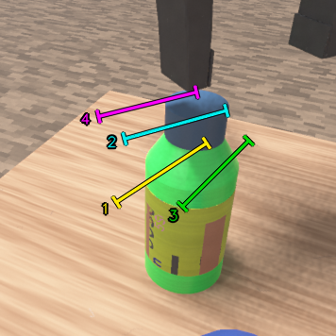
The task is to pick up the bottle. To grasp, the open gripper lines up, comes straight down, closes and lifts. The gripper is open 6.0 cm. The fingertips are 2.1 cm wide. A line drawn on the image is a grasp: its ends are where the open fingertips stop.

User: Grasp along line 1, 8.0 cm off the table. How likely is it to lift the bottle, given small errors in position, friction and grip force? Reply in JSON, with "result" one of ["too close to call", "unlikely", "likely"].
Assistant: {"result": "unlikely"}
